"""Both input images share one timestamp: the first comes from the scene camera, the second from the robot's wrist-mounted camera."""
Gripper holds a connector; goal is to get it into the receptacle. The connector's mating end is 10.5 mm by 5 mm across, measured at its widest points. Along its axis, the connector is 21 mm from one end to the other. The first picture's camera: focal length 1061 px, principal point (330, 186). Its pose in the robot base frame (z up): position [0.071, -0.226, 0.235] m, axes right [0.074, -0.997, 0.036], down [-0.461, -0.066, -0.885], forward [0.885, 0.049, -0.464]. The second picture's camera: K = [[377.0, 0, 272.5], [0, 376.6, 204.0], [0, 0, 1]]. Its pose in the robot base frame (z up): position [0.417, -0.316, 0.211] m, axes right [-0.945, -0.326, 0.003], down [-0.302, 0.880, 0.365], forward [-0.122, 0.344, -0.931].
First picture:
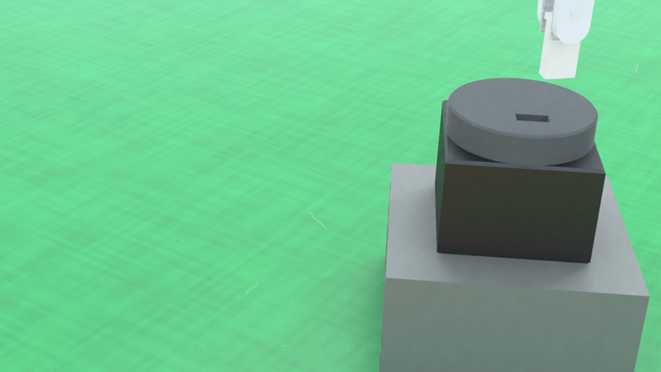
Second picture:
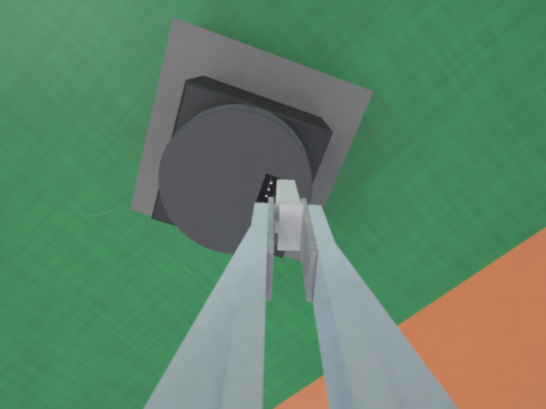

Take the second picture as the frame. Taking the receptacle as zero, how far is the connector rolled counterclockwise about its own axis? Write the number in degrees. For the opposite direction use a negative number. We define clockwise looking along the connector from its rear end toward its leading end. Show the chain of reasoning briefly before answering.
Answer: Across its leading end, its midline runs from (276, 196) to (293, 196)
Matched to the receptacle, that would run from (276, 194) to (292, 199)
So it's rolled about 17° counterclockwise
So: 17
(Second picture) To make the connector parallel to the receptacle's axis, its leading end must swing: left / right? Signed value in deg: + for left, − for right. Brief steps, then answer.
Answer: Leading end at (284, 196)
20 mm back along its center line: (289, 225)
If it were straight, that would be at (287, 225)
The difference has a component of 2.3 px right
At about 4.14 px/mm, that's 2.3 / 4.14 = 0.6 mm
Its rear end leans asin(0.6 / 20) = 2° that way, so its leading end points left
So: -2
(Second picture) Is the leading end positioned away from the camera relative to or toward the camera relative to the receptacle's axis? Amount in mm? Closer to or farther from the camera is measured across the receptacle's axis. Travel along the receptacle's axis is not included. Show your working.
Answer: The second picture: leading end at (284, 196), receptacle at (268, 191)
The first picture: leading end at (556, 76), receptacle at (532, 118)
Let g be the gap along the axis, d the offset away from the second picture's camera, and s the offset to the right in the second picture
s ≈ 4.9 mm
In the second picture it looks 1.5 mm out along the axis: 0.33 g + 0.94 d - 0.06 s = 1.5
In the first picture it looks 14.5 mm out along the axis: 0.92 g - 0.19 d - 0.34 s = 14.5
Solving: g = 16.8 mm, d = -4.0 mm
So: toward, 4.0 mm
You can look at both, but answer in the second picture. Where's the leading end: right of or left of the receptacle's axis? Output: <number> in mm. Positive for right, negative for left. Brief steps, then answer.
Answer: Leading end at (284, 196), receptacle at (268, 191)
Gap along the axis ≈ 16.8 mm
Pushed straight in, it lands at (283, 179)
Its miss has a component of 14.8 px right
Scale that way ≈ 2.99 px/mm
Offset = 14.8 / 2.99 = 4.9 mm
So: 4.9
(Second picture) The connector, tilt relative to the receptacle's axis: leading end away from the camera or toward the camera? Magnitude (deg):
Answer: toward, 1°
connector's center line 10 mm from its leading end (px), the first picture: (561, 47)
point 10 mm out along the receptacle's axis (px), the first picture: (536, 90)
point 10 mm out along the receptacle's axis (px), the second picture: (268, 201)
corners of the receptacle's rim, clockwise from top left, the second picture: (266, 173), (282, 178), (271, 208), (255, 203)
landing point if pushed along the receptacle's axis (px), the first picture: (550, 122)
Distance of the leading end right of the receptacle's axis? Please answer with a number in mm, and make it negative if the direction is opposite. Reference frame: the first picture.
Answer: 6.0
